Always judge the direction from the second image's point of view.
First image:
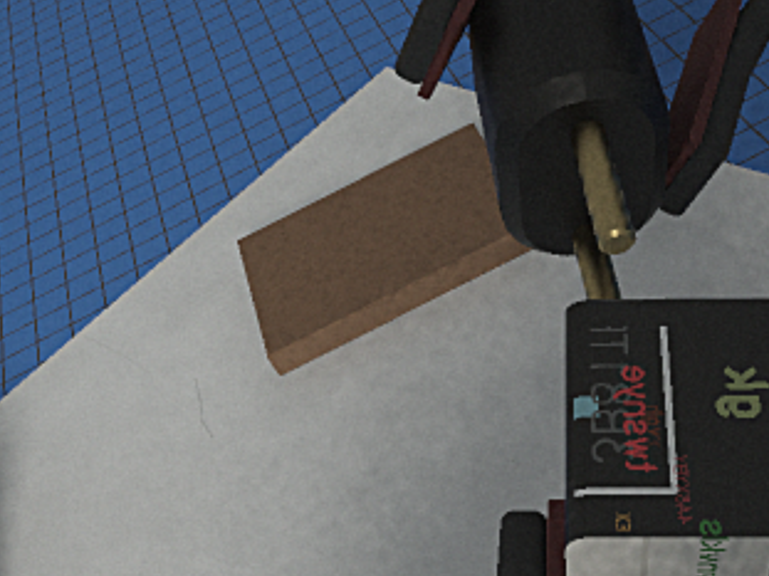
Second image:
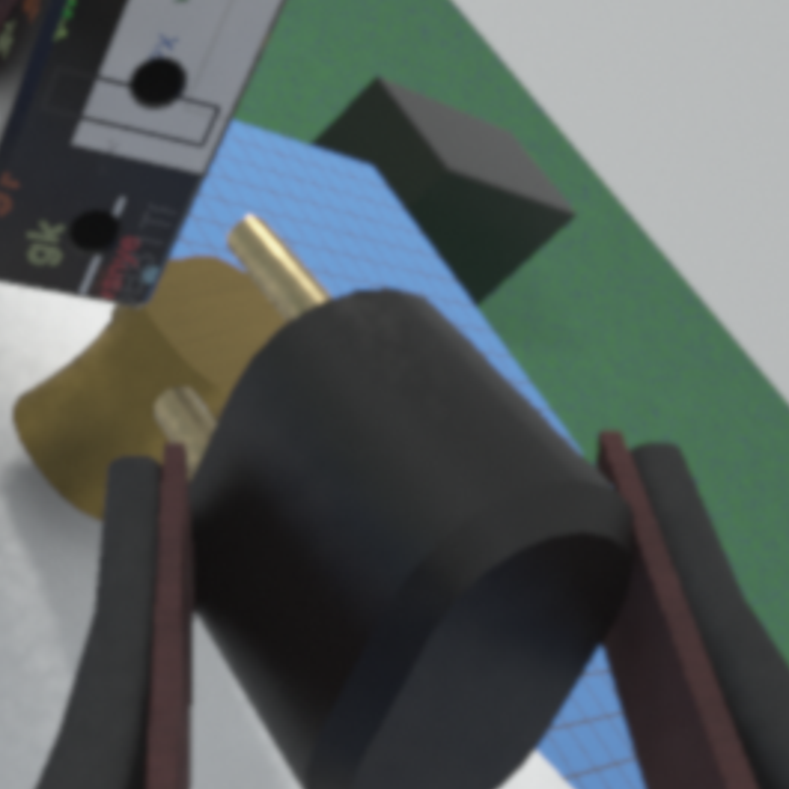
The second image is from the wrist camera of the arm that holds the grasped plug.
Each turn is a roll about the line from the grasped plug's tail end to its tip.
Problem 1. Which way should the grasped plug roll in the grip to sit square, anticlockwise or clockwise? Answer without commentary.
Anticlockwise
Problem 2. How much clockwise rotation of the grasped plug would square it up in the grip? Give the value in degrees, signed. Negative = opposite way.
-26
